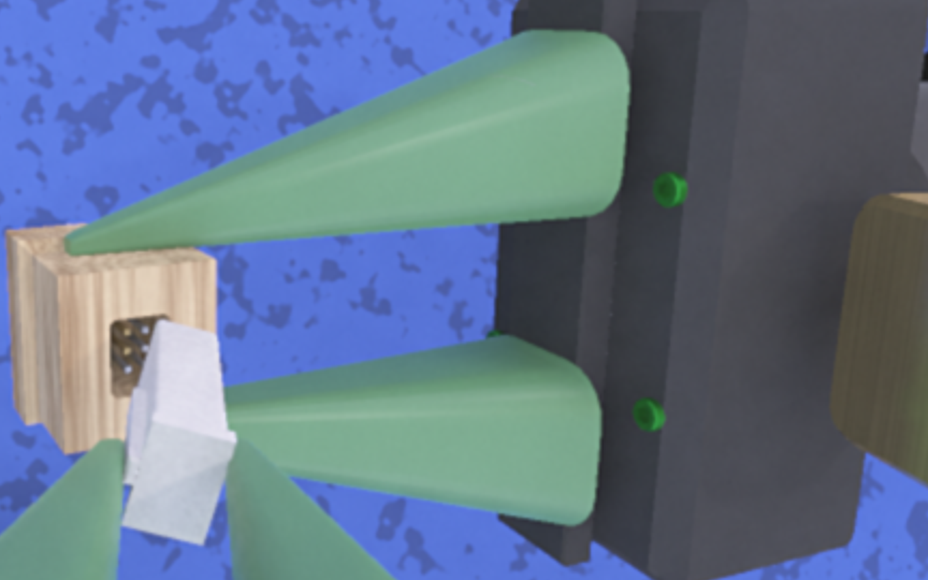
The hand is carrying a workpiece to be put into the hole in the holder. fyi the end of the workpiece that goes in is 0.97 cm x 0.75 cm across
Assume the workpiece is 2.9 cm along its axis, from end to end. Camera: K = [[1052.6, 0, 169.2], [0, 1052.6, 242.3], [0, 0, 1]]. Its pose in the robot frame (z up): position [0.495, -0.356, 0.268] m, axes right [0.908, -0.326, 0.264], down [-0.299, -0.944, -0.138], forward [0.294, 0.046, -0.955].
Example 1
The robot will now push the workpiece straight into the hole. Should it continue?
Not yet. Swing the workpiece's rear end 21° right and 4° up in the image, pivoting on its tip. Turn it 16° counterclockwise, as seen from its rear end. Move the workpiece 1.6 mm left and 1.7 mm down in the image. Then push it straight in.

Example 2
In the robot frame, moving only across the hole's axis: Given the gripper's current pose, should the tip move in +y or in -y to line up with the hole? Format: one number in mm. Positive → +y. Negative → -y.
-1.2

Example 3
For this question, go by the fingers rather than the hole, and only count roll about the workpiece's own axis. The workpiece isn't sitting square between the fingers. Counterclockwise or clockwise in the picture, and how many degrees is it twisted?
Clockwise, 16°

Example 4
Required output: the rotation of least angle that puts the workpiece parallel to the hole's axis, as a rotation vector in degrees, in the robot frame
[1, 20, 8]

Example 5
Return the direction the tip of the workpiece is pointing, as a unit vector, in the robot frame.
[0.37, 0.31, -0.88]
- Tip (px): [177, 362]
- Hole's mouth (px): [140, 356]
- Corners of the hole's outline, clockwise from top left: [108, 320], [170, 312], [171, 390], [110, 399]
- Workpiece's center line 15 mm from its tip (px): [177, 417]
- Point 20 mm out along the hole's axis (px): [201, 411]
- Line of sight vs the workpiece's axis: 23°
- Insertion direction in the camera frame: [-0.36, -0.21, 0.91]

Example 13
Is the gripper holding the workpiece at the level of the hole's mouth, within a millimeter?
No
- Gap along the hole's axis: 8.5 mm
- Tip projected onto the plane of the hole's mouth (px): [152, 341]
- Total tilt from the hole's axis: 22°
